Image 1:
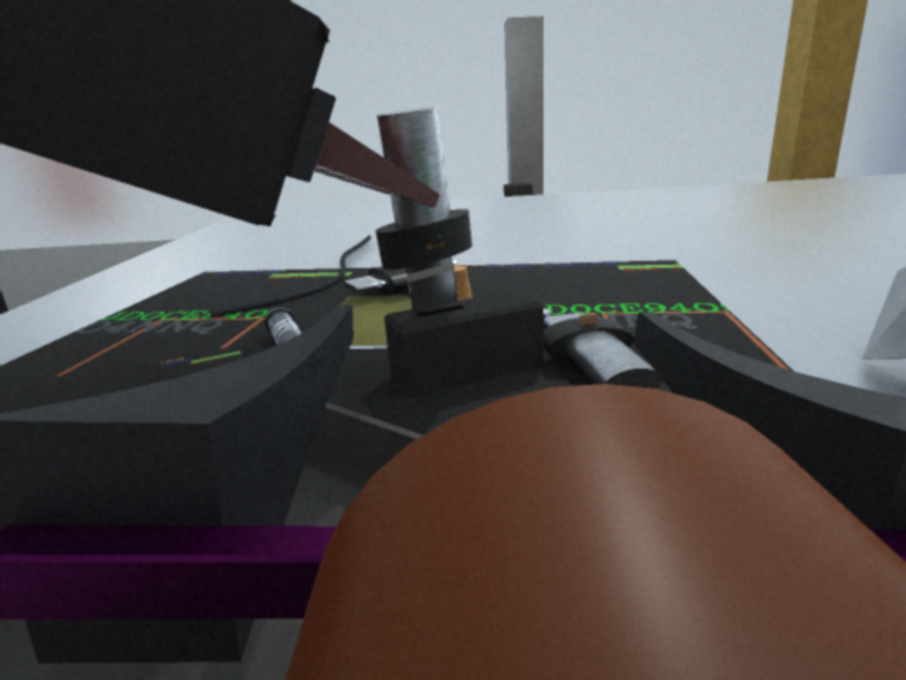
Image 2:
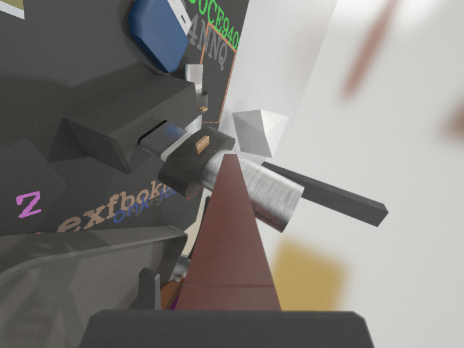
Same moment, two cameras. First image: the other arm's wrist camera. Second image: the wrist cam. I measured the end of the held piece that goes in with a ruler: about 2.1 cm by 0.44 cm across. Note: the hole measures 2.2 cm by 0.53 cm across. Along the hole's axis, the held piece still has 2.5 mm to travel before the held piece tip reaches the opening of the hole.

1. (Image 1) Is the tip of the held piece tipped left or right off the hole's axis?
right
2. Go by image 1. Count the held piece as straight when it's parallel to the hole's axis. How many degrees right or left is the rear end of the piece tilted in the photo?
3.4° left.
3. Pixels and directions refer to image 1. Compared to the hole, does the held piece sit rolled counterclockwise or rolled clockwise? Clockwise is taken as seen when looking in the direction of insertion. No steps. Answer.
counterclockwise
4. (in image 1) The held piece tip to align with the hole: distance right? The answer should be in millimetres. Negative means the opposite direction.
1.7
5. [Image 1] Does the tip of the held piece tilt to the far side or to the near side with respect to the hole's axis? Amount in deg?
far side, 5.6 deg
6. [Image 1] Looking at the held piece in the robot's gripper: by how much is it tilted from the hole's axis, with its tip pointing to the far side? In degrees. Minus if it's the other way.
5.6
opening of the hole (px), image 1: x=440, y=310
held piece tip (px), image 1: x=435, y=305
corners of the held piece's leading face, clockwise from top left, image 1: x=412, y=310, x=453, y=297, x=458, y=300, x=416, y=313
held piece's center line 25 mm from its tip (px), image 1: x=427, y=248
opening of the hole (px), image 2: x=154, y=132
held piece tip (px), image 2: x=155, y=133
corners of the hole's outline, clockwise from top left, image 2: x=136, y=139, x=166, y=118, x=168, y=126, x=140, y=148
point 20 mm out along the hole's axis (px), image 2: x=185, y=144
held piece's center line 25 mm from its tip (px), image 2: x=193, y=154
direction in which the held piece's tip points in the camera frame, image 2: [-0.85, -0.46, 0.27]
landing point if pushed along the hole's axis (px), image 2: x=151, y=132
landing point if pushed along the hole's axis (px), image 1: x=436, y=310
